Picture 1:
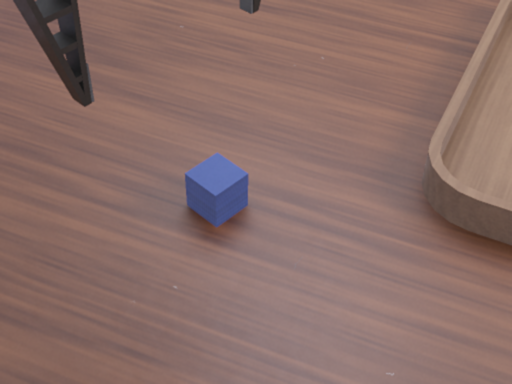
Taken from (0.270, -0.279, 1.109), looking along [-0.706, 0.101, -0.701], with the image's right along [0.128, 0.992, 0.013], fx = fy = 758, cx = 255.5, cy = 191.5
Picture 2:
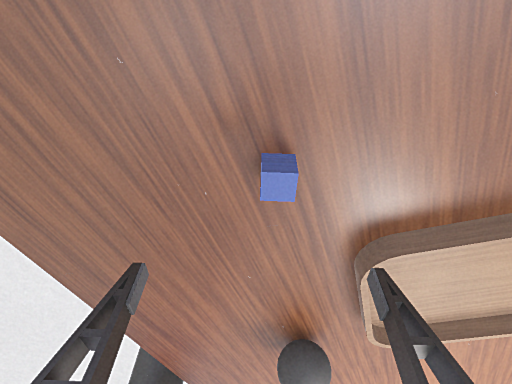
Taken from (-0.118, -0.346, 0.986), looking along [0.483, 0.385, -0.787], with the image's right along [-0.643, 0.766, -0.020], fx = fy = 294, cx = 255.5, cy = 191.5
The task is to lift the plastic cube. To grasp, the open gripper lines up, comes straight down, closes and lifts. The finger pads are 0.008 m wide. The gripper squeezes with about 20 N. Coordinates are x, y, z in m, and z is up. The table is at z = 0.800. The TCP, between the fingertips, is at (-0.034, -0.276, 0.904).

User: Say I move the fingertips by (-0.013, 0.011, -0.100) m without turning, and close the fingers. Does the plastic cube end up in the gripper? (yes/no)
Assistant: no

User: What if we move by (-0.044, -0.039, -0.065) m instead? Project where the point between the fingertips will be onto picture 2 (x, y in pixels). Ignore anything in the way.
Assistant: (256, 89)

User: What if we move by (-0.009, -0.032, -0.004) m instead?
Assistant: (211, 219)

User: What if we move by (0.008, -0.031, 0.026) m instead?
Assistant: (174, 306)

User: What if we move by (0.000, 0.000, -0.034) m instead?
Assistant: (258, 219)

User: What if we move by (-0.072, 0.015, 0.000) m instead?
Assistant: (422, 192)

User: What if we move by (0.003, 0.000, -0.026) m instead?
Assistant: (255, 231)

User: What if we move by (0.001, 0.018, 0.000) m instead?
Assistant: (285, 288)
